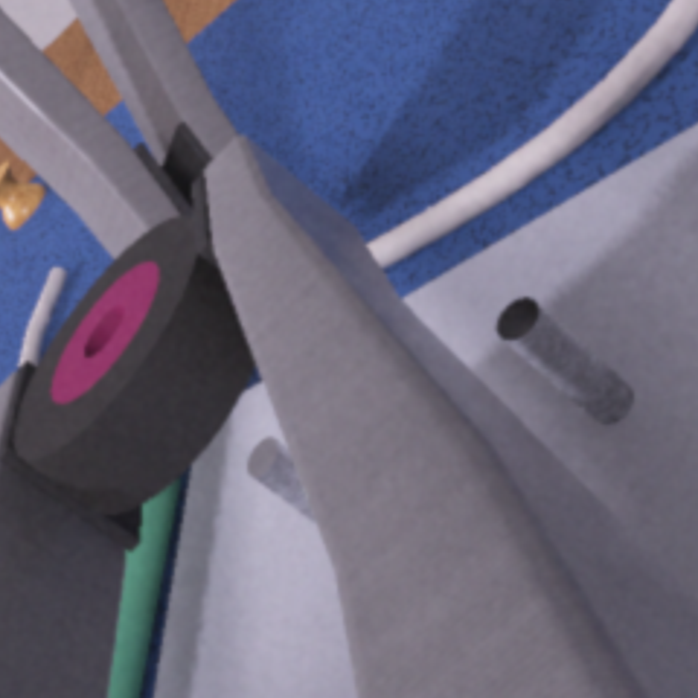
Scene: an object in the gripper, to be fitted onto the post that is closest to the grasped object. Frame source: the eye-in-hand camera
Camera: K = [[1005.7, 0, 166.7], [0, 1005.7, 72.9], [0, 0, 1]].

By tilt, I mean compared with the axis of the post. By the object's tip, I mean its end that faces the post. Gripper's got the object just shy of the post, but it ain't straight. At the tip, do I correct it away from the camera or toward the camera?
Away
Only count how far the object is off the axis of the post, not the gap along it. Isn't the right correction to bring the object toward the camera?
No
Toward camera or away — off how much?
5.1 mm toward the camera.
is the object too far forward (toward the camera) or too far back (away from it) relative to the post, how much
too far forward, 5.1 mm
